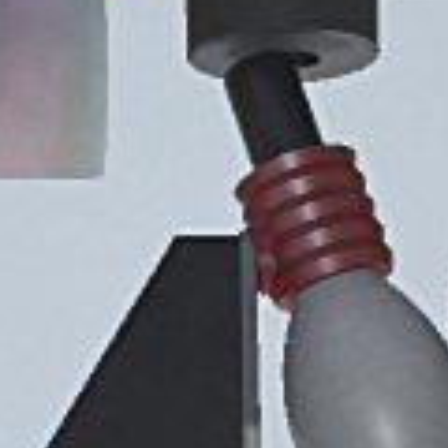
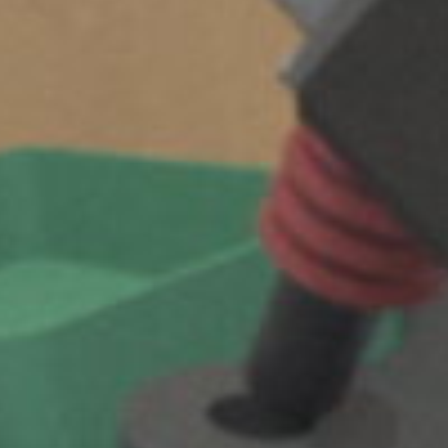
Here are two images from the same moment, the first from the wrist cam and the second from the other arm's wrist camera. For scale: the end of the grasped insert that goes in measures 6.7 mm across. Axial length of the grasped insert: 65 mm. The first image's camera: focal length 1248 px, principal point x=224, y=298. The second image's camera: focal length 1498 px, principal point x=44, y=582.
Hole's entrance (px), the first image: x=282, y=60
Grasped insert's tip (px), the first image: x=257, y=69
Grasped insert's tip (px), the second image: x=292, y=383
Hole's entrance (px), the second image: x=262, y=415
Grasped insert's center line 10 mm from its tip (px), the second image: x=347, y=255
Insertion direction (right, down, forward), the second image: [-0.02, 0.85, 0.52]
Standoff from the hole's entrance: 1 mm
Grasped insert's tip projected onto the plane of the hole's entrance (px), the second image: x=290, y=401
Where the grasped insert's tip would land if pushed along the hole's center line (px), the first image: x=257, y=55
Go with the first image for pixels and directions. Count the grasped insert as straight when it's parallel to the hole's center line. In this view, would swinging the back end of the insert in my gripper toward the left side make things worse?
No
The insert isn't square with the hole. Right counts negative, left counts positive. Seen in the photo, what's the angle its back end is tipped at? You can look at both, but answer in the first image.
-17°
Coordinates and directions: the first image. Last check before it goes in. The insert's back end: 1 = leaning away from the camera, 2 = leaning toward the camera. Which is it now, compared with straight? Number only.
2
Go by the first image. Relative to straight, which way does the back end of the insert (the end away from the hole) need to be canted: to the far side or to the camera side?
Far side
